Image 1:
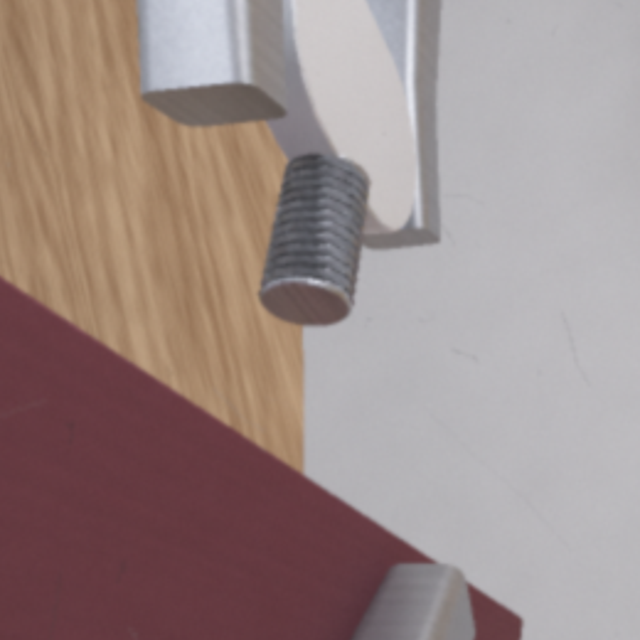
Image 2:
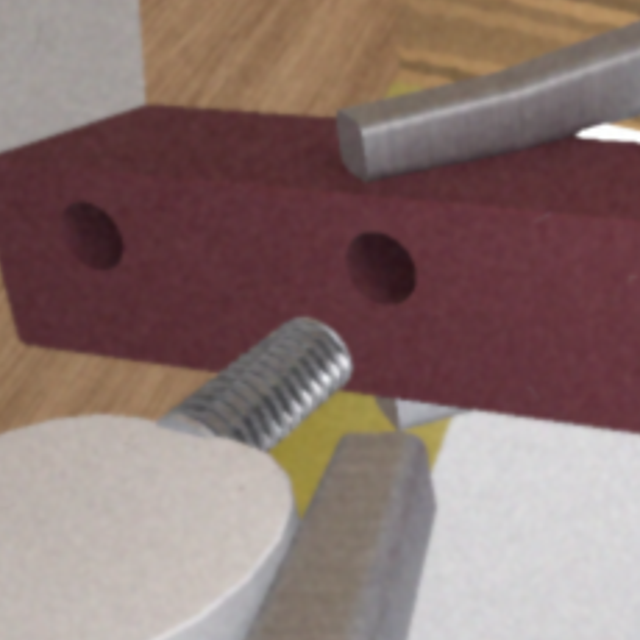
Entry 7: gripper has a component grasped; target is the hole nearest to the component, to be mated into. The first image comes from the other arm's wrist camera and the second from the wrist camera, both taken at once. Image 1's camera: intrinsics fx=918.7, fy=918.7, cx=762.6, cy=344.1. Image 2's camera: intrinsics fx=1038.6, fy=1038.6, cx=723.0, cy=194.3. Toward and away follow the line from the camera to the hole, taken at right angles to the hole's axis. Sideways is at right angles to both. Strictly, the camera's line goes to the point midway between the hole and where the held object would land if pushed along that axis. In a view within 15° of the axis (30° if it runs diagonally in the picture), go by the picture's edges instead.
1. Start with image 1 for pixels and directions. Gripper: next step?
Tilt the component's rear end 3 degrees right and 7 degrees towards the camera, pivoting on its tip. Shift the component 2.8 mm right and 5.8 mm away from the camera. Then push it straight in.
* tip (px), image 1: (305, 305)
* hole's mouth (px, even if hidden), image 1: (284, 521)
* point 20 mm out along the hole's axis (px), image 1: (321, 355)
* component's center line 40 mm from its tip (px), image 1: (349, 58)
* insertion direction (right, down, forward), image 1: [0.00, 0.91, -0.42]
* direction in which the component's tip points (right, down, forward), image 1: [0.10, 0.86, -0.50]
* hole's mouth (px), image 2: (380, 268)
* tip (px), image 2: (317, 351)
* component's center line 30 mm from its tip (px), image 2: (100, 530)
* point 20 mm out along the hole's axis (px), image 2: (288, 334)
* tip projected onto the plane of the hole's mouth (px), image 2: (422, 271)
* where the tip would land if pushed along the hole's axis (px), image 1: (258, 506)
